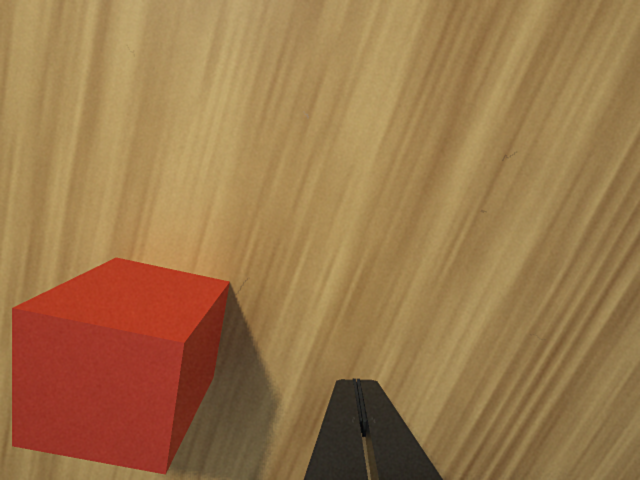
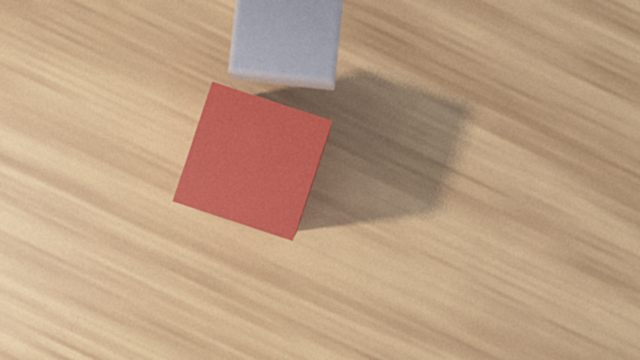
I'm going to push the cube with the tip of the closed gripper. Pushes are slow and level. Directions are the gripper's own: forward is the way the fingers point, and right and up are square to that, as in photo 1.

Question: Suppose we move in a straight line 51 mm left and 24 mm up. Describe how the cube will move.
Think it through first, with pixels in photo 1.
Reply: The push goes from (355, 385) to (168, 306).
In photo 1, it goes mostly left.
The center of mass is at (137, 351). Projected to the push's height, it's at (145, 342).
The push's line passes above the center of mass.
Pushing left, above the center of mass, turns it counterclockwise.
Answer: It slides, and turns counterclockwise by about 35° (seen from above).

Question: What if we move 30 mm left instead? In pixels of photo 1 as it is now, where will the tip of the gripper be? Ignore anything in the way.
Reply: (251, 384)

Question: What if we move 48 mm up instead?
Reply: (362, 221)
